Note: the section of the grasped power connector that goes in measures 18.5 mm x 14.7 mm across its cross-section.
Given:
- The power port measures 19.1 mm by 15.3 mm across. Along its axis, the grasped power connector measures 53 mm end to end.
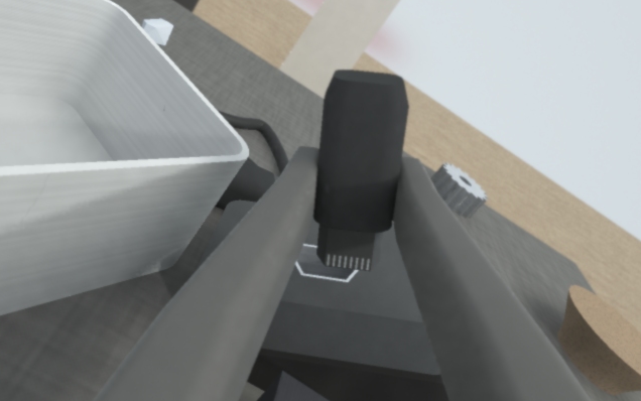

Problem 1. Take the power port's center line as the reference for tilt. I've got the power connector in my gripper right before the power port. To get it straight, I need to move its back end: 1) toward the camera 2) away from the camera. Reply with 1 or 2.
1
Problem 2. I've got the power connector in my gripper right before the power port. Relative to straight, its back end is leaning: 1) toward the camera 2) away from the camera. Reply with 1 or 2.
2
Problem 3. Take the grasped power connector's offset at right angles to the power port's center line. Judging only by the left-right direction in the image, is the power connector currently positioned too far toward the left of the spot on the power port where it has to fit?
No
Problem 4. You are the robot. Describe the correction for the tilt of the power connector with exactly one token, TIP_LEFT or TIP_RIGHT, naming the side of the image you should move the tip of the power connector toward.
TIP_LEFT
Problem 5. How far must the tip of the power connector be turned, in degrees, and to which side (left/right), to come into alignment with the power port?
3 degrees, left
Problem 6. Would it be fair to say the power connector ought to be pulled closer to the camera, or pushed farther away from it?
pushed
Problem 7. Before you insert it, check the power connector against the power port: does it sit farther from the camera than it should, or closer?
Closer
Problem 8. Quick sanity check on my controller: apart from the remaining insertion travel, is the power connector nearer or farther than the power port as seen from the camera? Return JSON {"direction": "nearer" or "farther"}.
{"direction": "nearer"}
